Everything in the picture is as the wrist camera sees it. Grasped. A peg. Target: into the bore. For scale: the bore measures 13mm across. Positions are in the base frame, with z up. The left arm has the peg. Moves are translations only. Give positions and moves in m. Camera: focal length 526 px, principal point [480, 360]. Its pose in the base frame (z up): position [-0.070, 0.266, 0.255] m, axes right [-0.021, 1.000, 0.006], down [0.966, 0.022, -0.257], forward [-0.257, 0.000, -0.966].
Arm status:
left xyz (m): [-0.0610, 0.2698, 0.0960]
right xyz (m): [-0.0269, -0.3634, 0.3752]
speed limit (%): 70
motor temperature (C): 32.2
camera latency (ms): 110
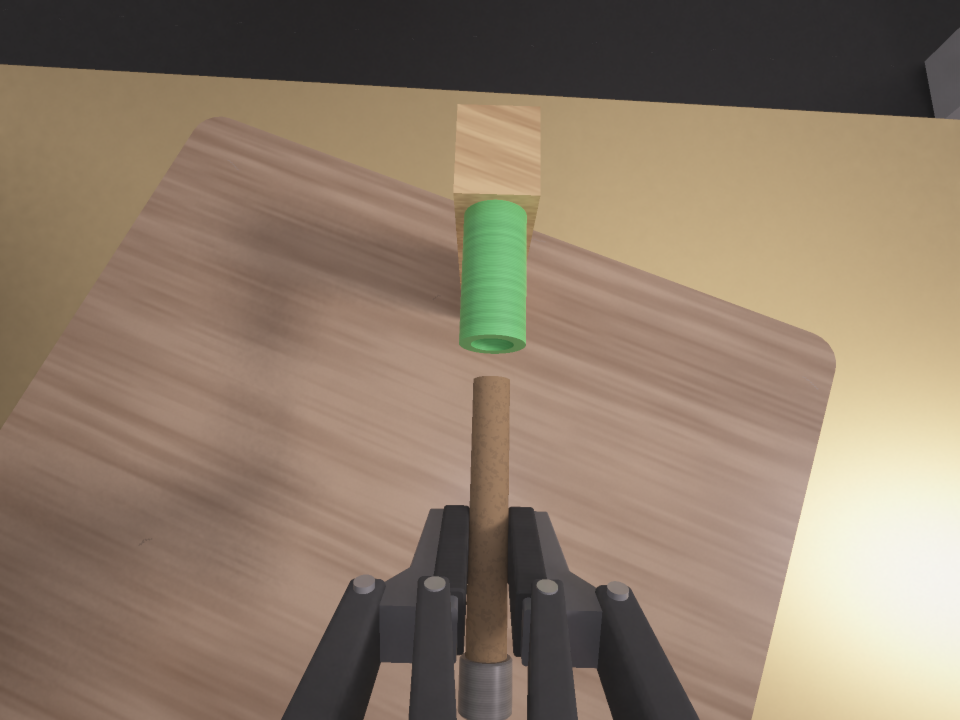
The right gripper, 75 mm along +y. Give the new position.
[-0.0269, -0.2884, 0.3752]
